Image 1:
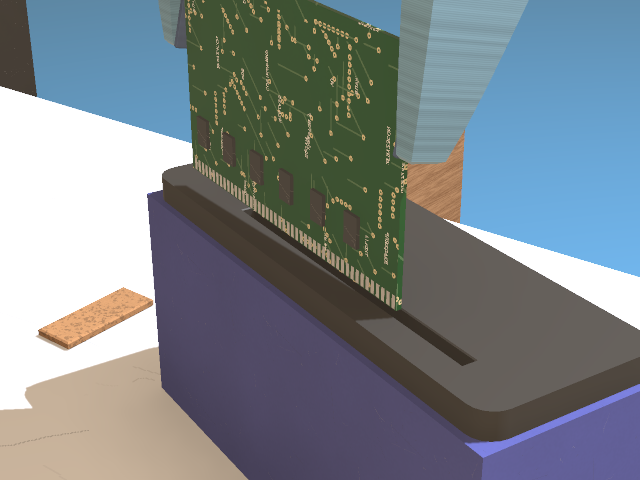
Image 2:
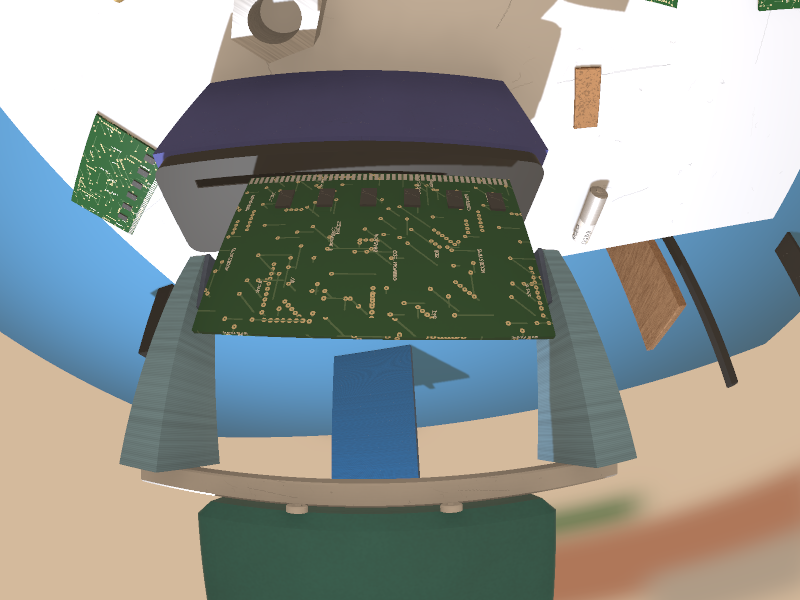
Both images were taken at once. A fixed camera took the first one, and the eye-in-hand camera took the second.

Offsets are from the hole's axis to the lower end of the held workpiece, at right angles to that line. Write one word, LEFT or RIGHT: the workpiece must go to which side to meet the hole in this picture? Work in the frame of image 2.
LEFT
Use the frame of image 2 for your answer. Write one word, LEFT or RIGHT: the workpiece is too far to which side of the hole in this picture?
RIGHT
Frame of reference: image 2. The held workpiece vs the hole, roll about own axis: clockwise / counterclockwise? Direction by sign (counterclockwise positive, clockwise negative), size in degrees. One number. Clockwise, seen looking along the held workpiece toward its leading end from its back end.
2
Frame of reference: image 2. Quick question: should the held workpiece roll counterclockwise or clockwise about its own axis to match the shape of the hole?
clockwise
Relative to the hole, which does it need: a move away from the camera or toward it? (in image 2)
away
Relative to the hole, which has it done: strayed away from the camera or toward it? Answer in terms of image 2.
toward
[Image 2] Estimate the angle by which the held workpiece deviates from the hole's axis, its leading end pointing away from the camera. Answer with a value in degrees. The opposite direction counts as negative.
1
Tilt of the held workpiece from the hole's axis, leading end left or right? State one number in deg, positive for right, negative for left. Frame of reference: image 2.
3
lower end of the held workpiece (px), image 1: (285,230)
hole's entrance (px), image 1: (344,275)
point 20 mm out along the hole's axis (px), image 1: (344,201)
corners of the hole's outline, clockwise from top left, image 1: (243,210), (254,207), (474,359), (461,364)
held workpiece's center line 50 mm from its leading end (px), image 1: (283,47)
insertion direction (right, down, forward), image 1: [0.00, 0.90, 0.44]
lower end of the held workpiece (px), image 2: (378,174)
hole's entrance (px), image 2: (314,175)
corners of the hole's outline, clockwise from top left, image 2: (196,180), (445,173), (443,181), (199,187)
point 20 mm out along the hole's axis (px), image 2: (307,212)
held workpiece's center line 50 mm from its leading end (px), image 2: (370,289)
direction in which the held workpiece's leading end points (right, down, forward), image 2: [0.00, -0.83, 0.56]
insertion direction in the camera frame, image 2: [-0.04, -0.84, 0.54]
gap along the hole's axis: 4 mm
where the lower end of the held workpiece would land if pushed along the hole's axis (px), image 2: (378,168)
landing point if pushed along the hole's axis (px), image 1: (285,243)
